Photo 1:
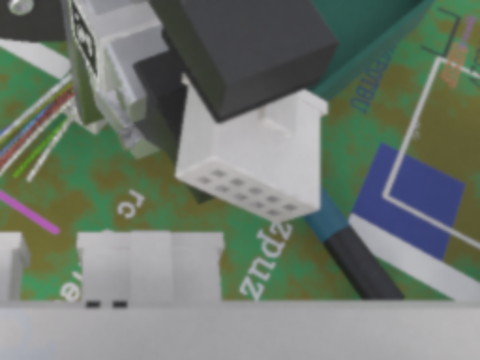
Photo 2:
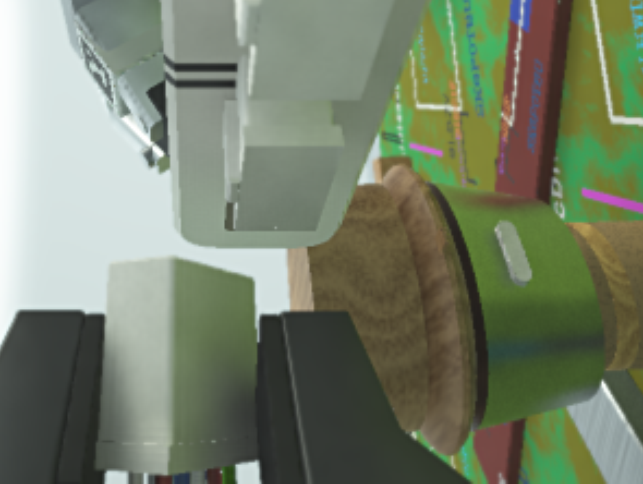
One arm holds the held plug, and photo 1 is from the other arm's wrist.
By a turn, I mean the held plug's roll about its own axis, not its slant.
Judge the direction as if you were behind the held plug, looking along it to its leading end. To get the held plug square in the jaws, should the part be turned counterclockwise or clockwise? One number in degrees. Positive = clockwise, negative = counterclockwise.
31
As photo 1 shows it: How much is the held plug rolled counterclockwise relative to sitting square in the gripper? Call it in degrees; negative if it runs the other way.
-31
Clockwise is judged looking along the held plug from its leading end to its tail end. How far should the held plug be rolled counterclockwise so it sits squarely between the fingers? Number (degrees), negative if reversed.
31
